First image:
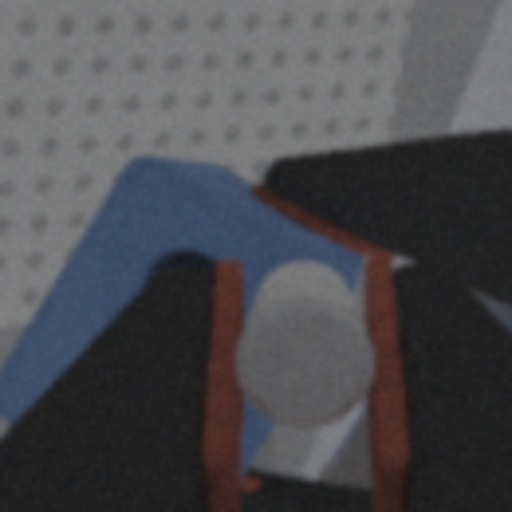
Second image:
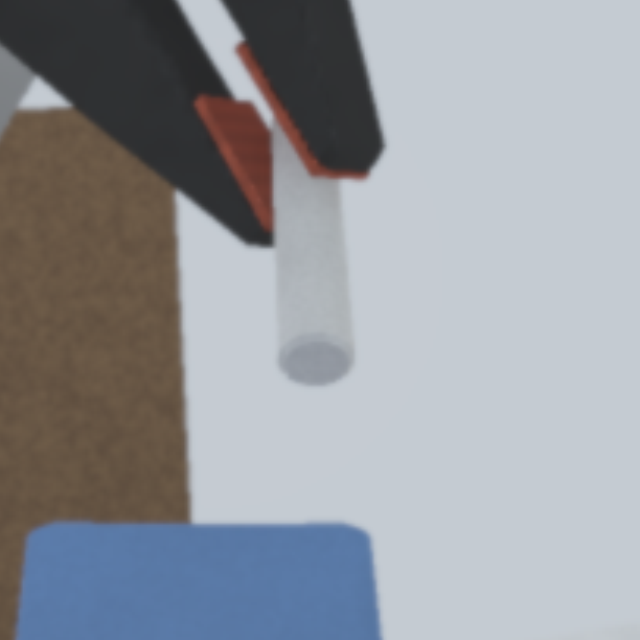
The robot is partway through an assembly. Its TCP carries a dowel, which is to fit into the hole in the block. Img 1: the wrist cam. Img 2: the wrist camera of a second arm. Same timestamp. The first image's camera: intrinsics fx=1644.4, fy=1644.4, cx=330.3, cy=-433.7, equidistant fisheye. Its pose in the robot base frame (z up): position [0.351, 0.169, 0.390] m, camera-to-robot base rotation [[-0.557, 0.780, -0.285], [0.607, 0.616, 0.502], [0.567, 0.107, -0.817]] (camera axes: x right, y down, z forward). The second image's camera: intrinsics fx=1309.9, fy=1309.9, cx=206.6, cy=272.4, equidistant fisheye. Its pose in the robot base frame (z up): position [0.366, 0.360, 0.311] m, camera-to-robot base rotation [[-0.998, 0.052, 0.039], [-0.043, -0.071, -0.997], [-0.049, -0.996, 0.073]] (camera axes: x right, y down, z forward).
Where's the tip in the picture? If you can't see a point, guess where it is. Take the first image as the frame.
[304, 308]

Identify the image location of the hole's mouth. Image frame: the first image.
[186, 292]

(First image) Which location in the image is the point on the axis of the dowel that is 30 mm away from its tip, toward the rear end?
[304, 354]

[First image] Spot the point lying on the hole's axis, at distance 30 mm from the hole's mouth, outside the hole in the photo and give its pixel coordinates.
[127, 324]

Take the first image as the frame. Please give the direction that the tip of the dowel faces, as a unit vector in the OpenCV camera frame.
[-0.02, 0.36, 0.93]

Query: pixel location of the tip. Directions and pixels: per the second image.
[316, 364]

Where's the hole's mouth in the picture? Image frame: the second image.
[256, 602]

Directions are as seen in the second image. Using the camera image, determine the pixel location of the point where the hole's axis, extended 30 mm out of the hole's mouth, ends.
[246, 342]

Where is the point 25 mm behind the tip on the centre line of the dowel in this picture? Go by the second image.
[306, 177]

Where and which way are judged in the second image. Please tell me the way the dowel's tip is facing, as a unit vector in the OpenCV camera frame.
[-0.02, 0.68, -0.73]

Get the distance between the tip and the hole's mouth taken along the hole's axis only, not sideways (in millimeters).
18 mm

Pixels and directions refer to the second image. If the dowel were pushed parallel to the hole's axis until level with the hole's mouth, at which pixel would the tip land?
[332, 535]

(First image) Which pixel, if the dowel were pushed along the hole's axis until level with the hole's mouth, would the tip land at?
[316, 290]

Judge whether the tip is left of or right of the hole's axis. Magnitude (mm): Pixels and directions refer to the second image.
Right, 6 mm

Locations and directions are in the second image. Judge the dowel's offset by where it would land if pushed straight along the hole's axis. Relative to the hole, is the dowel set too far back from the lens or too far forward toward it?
Too far forward toward the lens, 8 mm.

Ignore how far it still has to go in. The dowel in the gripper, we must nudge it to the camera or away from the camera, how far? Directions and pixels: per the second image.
Away from the camera, 8 mm.

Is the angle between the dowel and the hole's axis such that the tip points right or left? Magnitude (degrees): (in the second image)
Left, 2°

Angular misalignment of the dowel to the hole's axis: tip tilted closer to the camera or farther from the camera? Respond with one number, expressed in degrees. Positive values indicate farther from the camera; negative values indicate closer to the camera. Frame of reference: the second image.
2

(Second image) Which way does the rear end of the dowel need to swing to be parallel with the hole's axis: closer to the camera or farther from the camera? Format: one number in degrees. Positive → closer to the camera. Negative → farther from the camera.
-2
